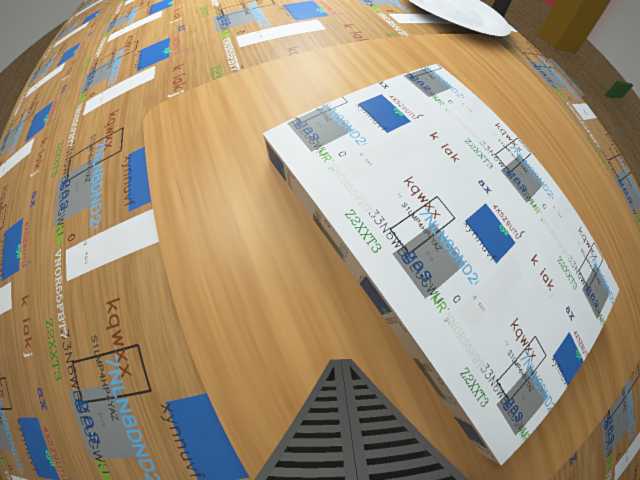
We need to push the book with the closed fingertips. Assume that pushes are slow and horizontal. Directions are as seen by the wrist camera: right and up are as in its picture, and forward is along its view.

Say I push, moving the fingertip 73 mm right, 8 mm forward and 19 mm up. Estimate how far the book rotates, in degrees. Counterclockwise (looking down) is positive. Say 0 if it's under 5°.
19

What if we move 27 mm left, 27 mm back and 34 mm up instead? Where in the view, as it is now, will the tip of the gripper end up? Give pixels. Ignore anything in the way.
[259, 313]

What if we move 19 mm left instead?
[295, 373]

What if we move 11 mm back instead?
[341, 386]

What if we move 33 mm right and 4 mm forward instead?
[411, 366]
